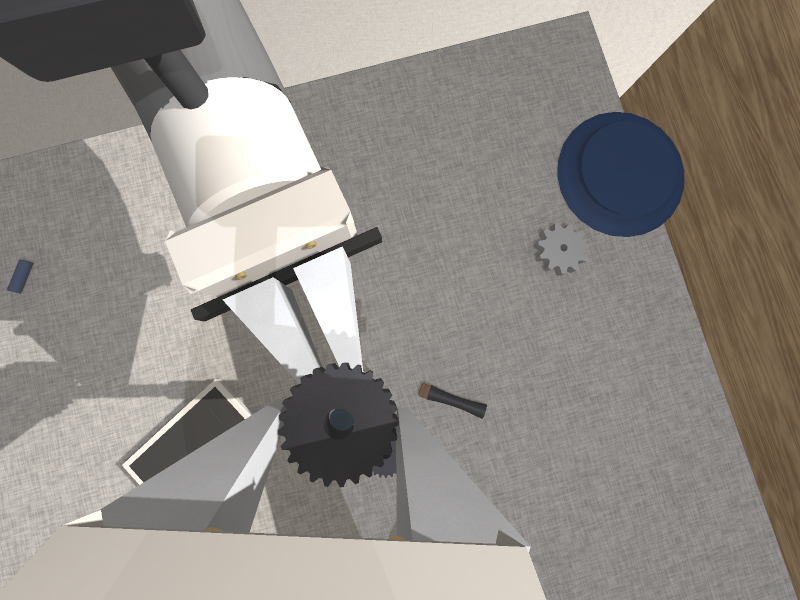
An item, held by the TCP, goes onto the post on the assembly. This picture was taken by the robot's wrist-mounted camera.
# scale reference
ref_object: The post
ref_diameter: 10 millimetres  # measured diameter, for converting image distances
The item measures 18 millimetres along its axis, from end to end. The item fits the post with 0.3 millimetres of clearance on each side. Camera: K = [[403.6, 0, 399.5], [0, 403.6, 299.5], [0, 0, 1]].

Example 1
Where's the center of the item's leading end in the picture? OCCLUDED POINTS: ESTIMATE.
x=342, y=416
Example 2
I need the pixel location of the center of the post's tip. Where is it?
x=340, y=420
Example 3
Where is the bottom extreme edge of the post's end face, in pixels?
x=340, y=428
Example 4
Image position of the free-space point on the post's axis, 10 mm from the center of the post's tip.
x=337, y=425
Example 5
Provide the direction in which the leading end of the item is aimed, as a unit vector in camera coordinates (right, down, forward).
[-0.07, 0.14, 0.99]
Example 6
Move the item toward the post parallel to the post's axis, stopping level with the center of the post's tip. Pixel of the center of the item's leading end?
x=344, y=414
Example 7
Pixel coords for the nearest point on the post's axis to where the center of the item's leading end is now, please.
x=339, y=422
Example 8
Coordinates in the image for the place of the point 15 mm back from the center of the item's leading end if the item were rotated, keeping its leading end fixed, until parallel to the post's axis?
x=337, y=422
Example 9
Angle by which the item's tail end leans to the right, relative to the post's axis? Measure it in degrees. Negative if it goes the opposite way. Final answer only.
3
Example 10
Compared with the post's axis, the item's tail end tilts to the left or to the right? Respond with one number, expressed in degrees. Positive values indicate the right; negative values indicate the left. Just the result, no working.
3
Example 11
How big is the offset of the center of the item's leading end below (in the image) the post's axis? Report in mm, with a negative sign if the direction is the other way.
-2.3
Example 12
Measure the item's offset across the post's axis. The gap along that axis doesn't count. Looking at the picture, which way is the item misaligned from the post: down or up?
Up
